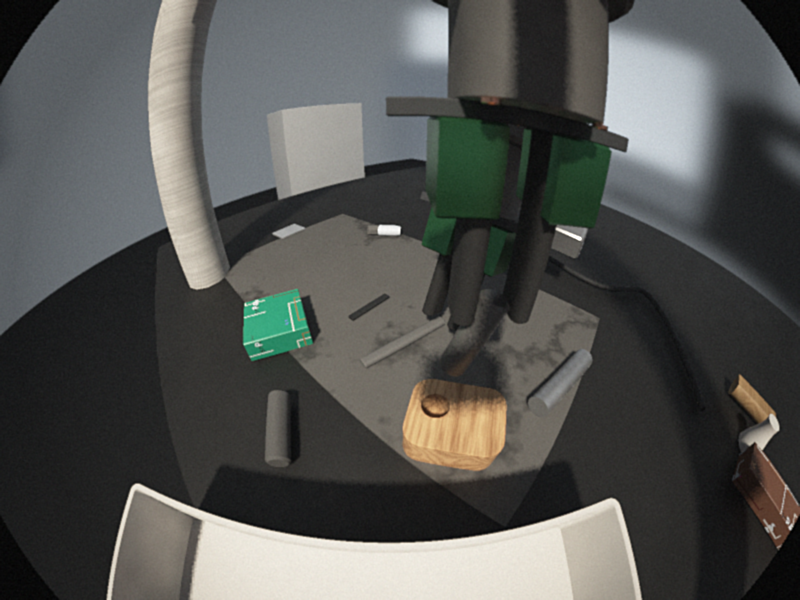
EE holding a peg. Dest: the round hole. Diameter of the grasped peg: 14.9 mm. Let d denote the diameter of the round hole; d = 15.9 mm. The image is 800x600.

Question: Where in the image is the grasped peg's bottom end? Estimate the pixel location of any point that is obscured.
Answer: (450, 366)

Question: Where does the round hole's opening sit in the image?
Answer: (435, 405)

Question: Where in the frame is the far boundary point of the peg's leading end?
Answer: (451, 358)

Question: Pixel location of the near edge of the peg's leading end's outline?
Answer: (449, 374)

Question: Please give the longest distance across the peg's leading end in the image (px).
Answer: 22

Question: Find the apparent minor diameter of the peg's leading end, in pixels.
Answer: 16

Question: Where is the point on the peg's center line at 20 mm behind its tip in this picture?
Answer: (468, 341)

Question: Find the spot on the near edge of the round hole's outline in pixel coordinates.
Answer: (432, 417)

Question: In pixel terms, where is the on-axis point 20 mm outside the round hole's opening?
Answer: (439, 384)

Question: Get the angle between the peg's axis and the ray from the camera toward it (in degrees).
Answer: 47

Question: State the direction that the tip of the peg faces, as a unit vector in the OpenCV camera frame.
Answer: [-0.30, 0.75, 0.59]

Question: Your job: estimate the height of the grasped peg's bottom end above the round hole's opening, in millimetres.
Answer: 18.2

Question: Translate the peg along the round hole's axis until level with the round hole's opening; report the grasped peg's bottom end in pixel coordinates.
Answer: (446, 386)

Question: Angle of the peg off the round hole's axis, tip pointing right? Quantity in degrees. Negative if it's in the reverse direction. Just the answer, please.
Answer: -17

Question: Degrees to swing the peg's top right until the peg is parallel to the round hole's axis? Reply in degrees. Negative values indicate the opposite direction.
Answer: -17

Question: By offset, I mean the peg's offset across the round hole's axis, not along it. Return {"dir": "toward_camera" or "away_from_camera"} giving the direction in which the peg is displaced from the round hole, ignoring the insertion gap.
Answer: {"dir": "away_from_camera"}

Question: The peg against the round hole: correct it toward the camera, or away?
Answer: toward the camera

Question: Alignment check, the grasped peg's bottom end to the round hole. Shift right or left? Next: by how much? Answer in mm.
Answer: 4.1 mm left

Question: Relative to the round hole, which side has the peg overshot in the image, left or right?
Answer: Right
